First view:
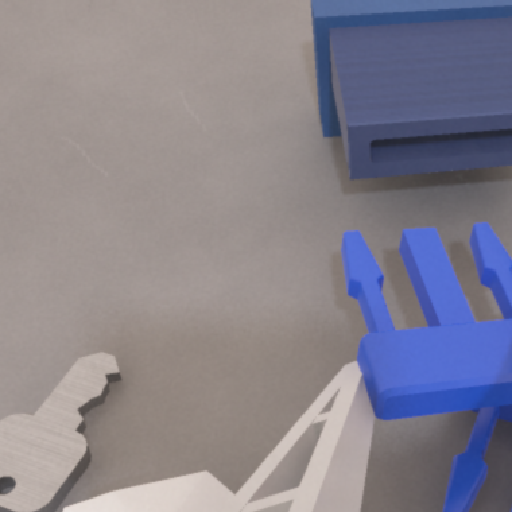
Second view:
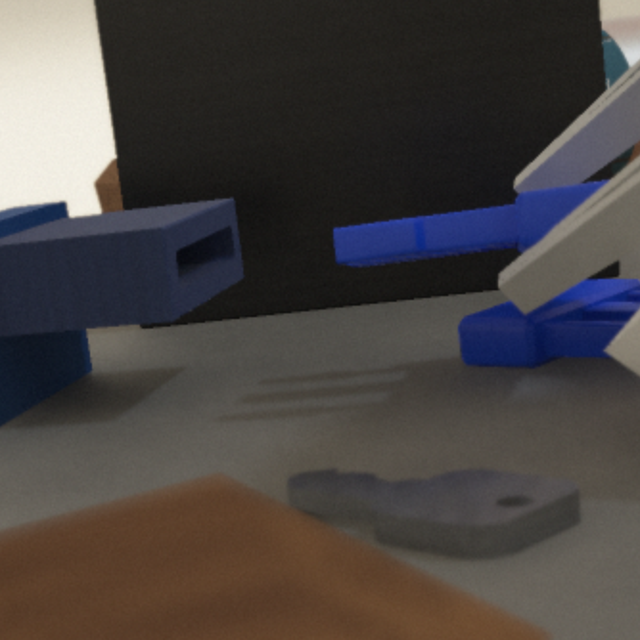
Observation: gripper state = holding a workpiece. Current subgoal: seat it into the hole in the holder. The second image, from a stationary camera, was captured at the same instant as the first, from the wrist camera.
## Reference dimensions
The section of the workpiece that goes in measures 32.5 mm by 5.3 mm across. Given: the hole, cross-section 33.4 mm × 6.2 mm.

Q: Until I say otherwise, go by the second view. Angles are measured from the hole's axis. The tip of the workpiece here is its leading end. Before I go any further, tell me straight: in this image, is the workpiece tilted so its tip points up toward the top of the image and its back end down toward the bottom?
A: No
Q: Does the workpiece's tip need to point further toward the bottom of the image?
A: No
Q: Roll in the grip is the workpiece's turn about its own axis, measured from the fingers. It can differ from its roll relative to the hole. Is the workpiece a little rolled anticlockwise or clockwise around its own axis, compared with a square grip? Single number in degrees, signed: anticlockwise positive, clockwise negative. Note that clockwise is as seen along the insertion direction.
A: -27
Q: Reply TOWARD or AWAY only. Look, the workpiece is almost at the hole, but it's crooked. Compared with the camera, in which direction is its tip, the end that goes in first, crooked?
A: TOWARD
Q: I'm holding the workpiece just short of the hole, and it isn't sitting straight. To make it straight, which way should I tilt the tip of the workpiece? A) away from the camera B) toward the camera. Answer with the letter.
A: A
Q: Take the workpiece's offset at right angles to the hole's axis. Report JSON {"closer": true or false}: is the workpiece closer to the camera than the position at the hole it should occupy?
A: {"closer": true}
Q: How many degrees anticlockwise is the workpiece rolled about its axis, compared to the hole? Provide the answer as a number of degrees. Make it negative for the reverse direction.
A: -9
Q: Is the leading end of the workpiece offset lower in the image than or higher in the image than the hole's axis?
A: Lower
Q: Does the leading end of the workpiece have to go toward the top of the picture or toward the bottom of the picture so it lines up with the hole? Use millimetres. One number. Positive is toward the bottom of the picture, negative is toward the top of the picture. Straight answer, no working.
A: -1.3
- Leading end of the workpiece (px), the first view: (416, 237)
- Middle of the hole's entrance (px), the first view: (449, 145)
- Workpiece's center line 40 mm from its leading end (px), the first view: (480, 394)
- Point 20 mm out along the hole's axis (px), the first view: (467, 210)
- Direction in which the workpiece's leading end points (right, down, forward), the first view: [-0.32, -0.74, 0.60]
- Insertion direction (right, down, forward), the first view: [-0.20, -0.76, 0.61]
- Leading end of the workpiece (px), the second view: (344, 249)
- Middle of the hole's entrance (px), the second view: (207, 255)
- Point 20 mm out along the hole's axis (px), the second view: (322, 243)
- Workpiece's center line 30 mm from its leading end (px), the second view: (542, 223)
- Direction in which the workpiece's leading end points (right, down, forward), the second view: [-0.96, 0.10, 0.24]
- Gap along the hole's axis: 25.9 mm
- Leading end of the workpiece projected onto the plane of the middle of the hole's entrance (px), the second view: (187, 265)
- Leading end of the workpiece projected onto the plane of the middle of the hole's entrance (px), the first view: (396, 149)
